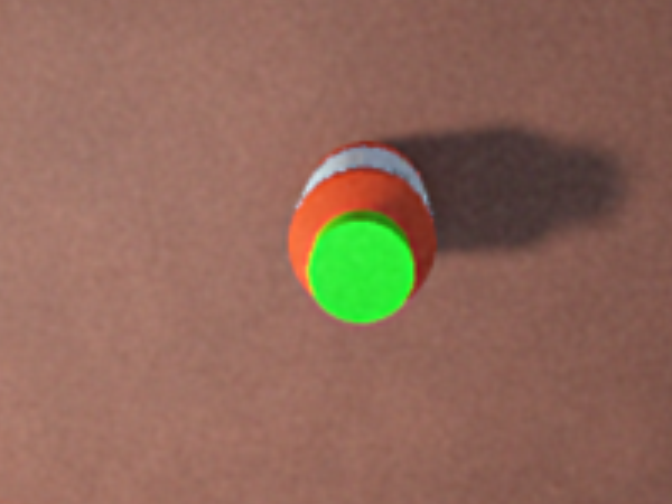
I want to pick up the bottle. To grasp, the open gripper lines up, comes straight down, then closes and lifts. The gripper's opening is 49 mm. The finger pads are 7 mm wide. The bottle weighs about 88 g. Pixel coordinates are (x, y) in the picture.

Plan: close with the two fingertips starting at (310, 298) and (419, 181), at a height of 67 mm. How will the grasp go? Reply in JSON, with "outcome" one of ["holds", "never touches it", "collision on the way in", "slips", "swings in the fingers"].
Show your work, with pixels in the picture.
Way in: clear.
The fingers overlap it by 29 mm from their tips.
Width at the pads: 43 mm
Once gripped, the pads press on it about 30° from head-on.
Weight: about 88 g
Center of mass: (364, 225), 1 mm horizontally from the middle of where it's gripped
The pads can hold that.
Answer: {"outcome": "holds"}
